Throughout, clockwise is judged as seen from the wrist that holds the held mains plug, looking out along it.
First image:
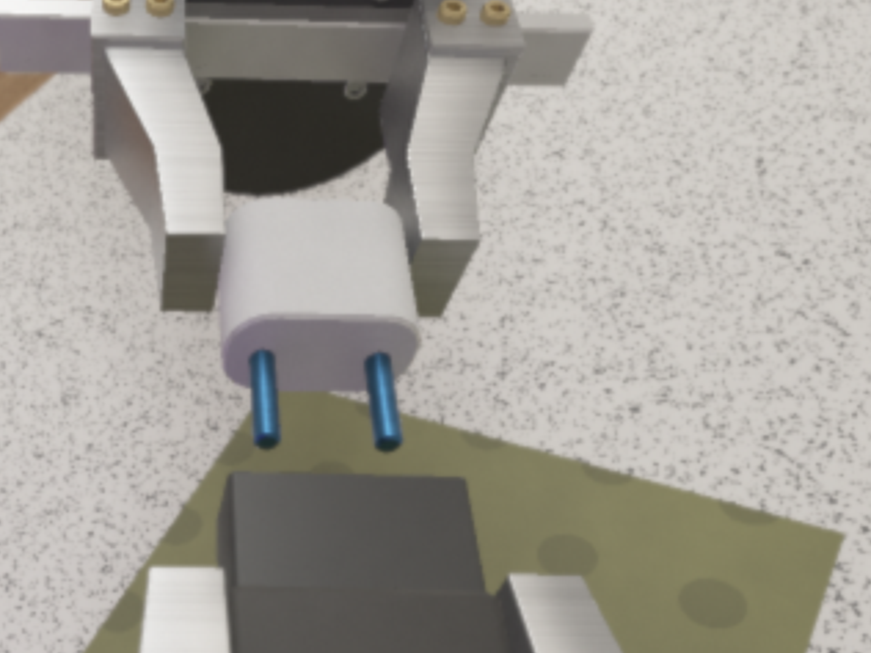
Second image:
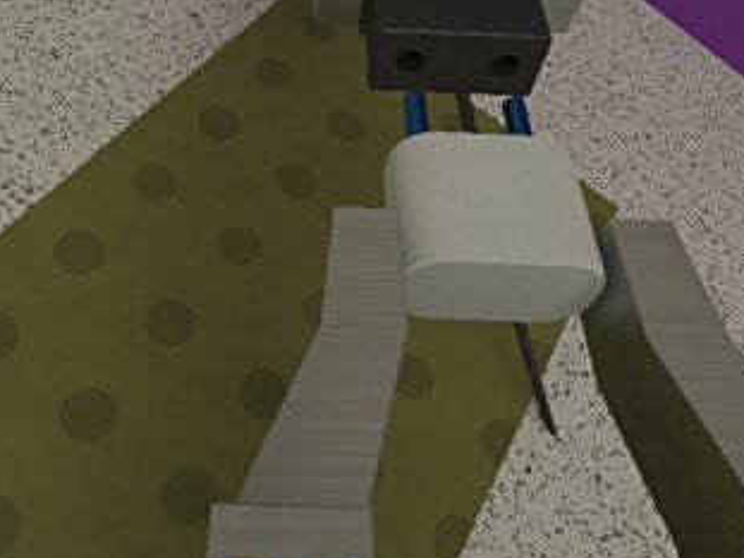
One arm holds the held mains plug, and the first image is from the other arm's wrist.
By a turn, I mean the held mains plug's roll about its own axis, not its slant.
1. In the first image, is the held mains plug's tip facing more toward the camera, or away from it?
toward

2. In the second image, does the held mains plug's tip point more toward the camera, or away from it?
away
